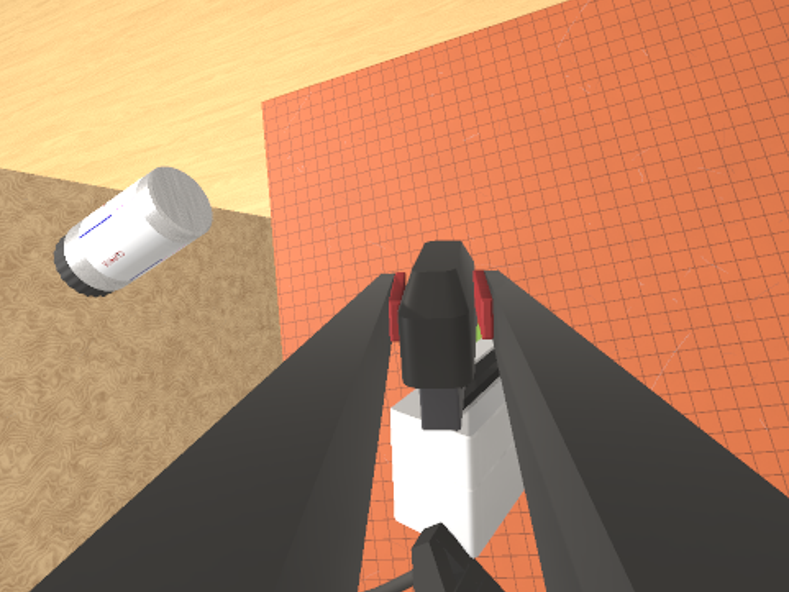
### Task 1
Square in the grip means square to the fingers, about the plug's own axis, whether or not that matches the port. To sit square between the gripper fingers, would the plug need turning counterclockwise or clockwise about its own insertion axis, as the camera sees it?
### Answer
Counterclockwise
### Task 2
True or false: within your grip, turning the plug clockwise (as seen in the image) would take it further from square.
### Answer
True
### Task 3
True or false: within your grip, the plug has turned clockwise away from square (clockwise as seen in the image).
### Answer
True
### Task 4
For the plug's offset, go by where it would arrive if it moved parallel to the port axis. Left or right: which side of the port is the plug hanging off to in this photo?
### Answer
left
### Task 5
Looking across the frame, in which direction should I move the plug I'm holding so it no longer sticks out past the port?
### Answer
To the right.
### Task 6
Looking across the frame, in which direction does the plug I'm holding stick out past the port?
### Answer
To the left.
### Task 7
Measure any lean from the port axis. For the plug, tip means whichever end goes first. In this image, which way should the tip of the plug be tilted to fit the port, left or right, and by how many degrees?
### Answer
Left, 2 degrees
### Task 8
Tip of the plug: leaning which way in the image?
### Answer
Right
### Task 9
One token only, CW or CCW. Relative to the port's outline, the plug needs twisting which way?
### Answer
CW
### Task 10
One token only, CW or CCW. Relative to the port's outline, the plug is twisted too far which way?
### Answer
CCW
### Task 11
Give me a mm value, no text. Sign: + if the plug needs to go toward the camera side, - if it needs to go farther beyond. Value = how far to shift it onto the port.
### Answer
-12.0
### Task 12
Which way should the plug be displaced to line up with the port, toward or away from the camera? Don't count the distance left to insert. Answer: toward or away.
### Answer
away
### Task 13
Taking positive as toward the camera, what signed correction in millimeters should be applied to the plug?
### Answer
-12.0 mm
